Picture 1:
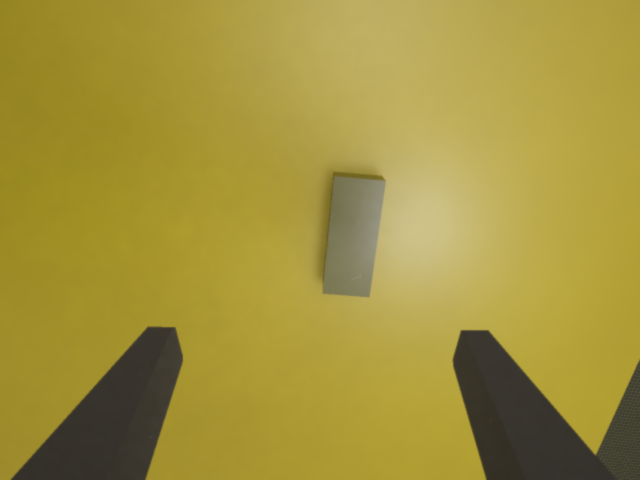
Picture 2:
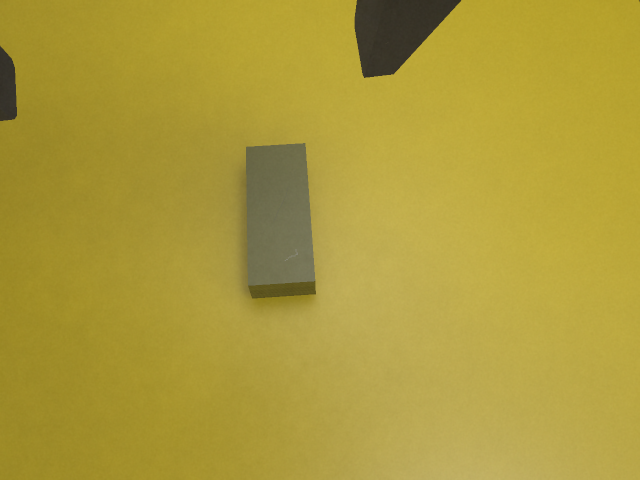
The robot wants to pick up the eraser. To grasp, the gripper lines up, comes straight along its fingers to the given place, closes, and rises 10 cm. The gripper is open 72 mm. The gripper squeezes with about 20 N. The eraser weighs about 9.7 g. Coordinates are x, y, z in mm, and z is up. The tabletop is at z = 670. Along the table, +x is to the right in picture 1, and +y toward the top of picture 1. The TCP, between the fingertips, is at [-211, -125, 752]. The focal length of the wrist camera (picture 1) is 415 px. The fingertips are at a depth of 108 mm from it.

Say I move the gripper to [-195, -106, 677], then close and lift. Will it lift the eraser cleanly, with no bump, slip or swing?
Yes

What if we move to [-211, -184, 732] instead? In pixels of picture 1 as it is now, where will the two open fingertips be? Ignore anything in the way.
[216, 454] and [421, 456]

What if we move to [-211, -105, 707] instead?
[214, 217] and [422, 220]
